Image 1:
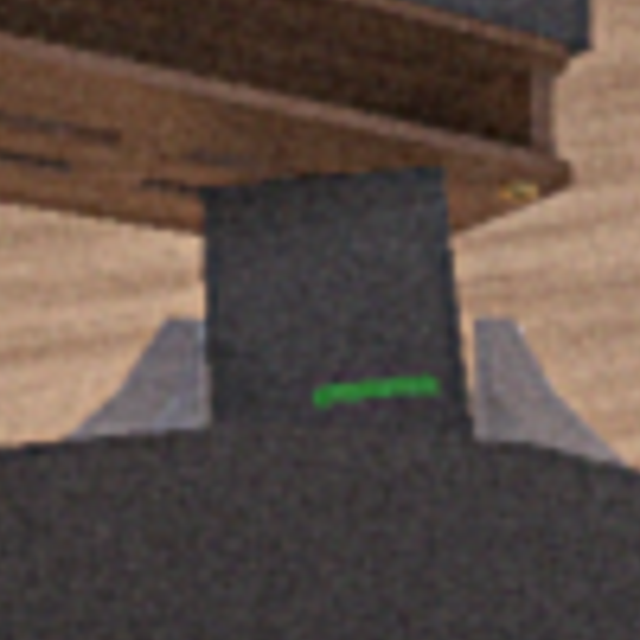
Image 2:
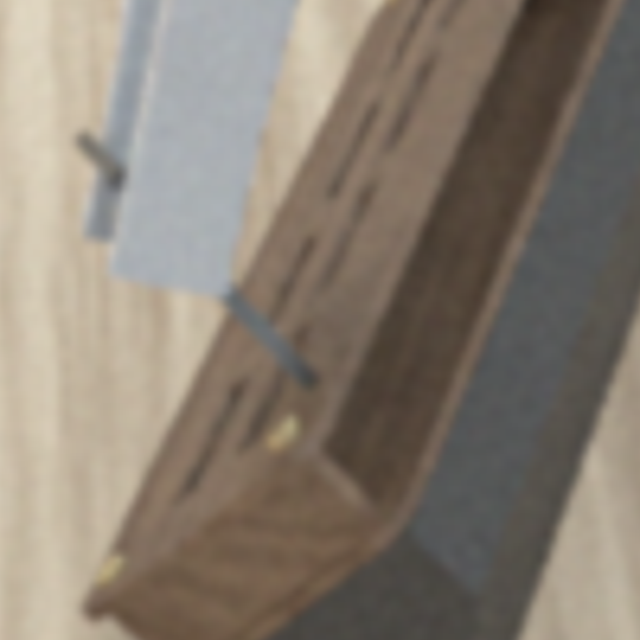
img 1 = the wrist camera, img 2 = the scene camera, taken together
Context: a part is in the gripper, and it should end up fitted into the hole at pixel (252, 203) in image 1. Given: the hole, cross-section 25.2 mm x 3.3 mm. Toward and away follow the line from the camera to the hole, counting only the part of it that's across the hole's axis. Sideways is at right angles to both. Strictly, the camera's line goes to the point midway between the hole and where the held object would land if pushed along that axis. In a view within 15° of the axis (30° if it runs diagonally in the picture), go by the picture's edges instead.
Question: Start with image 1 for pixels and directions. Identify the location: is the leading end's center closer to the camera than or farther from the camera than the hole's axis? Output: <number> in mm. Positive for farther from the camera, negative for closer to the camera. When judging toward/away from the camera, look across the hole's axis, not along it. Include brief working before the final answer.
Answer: Image 1: leading end at (322, 178), hole at (252, 203)
Image 2: leading end at (291, 359), hole at (213, 436)
Let g be the gap along the axis, d the offset away from image 1's camera, and s the offset to the right in image 1
s ≈ 7.0 mm
In image 1 it looks -2.6 mm out along the axis: 0.96 g + 0.29 d - 0.01 s = -2.6
In image 2 it looks -12.0 mm across the axis (down is positive): 1.0 d + 0.1 s = -12.0
Solving: g = 1.2 mm, d = -12.7 mm
Answer: -12.7

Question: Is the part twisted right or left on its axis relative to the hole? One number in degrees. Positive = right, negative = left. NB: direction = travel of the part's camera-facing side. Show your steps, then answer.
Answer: Across its leading end, its midline runs from (200, 189) to (442, 167)
Matched to the hole, that would run from (213, 164) to (422, 191)
So it's rolled about 32° left
Answer: -32

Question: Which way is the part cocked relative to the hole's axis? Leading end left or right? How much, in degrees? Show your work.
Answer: Leading end at (322, 178)
20 mm back along its center line: (337, 380)
If it were straight, that would be at (317, 383)
The difference has a component of 19.7 px right
At about 10.72 px/mm, that's 19.7 / 10.72 = 1.8 mm
Its back end leans asin(1.8 / 20) = 5° that way, so its leading end points left
Answer: Left, 5°
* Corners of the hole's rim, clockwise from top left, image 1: (136, 187), (150, 179), (361, 217), (345, 224)
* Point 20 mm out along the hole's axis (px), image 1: (244, 395)
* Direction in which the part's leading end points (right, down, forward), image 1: [-0.11, -0.87, 0.48]
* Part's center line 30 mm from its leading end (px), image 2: (109, 167)
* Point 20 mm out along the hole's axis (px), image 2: (86, 316)
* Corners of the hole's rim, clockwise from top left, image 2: (232, 385), (251, 369), (193, 490), (173, 505)
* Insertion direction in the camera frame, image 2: [0.72, 0.63, 0.28]
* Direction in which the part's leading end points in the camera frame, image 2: [0.68, 0.63, 0.38]
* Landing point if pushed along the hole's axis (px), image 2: (299, 367)
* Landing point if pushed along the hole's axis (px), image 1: (322, 165)

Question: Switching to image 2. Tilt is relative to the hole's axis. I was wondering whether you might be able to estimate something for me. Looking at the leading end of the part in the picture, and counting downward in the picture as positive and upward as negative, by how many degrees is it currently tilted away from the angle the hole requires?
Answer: +2°

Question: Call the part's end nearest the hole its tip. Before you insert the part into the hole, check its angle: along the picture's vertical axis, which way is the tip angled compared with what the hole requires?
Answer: Down

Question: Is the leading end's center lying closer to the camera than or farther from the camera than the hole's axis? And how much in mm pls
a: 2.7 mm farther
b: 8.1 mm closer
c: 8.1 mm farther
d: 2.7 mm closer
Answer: b

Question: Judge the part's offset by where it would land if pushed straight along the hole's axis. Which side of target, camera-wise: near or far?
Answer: Near.
